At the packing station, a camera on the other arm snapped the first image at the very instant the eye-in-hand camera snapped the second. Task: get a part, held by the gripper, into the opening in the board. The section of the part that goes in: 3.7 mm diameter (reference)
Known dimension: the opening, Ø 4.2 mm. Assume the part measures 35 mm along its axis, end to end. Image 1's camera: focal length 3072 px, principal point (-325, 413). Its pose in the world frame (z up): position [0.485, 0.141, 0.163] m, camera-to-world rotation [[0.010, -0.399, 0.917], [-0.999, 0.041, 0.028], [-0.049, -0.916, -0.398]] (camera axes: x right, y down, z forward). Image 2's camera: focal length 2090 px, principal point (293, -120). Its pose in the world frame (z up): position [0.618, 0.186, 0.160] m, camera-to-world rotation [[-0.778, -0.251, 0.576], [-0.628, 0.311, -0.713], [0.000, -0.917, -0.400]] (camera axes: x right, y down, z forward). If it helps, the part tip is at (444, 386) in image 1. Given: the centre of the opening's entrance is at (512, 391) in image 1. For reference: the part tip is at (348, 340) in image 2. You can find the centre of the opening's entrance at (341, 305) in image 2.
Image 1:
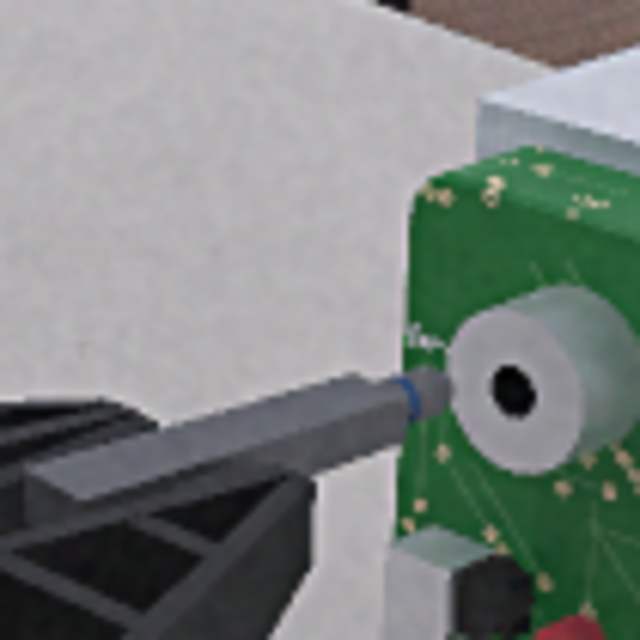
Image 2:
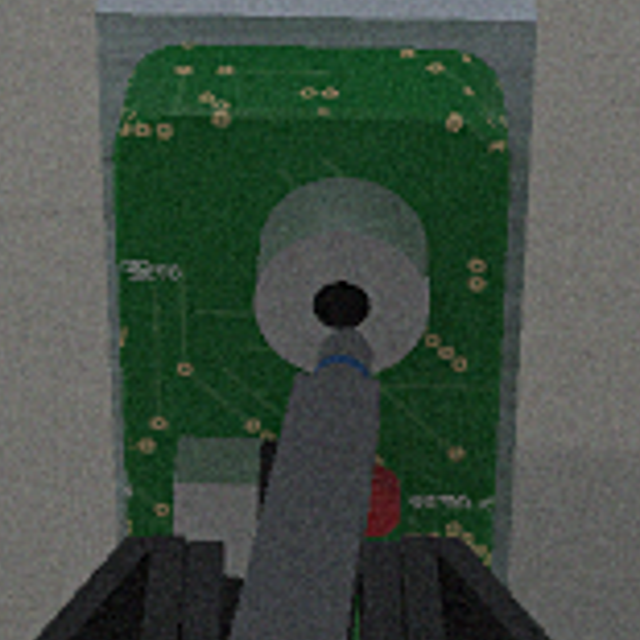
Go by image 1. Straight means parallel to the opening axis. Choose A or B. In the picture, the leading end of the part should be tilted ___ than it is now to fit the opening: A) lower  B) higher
B

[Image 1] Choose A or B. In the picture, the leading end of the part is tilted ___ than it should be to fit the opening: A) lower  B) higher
A

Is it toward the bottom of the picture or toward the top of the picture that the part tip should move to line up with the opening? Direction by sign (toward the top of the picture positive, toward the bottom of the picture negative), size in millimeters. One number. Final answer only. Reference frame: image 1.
-2

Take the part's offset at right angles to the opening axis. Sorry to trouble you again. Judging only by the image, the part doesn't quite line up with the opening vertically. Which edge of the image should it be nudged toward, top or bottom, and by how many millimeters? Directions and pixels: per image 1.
Bottom, 2 mm

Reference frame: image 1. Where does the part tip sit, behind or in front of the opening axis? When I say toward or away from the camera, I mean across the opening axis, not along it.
In front

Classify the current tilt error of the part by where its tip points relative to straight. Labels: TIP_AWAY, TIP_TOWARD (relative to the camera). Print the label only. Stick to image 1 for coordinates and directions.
TIP_TOWARD
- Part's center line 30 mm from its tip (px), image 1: (114, 493)
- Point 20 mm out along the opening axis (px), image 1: (324, 467)
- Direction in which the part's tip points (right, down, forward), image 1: [0.86, -0.25, 0.45]
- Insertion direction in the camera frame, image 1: [0.81, -0.27, 0.52]
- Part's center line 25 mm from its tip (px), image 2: (300, 602)
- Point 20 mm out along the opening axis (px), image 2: (335, 489)
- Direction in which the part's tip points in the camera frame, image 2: [0.14, -0.40, 0.91]
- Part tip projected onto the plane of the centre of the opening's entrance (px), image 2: (350, 270)
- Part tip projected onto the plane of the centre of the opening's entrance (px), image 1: (522, 355)
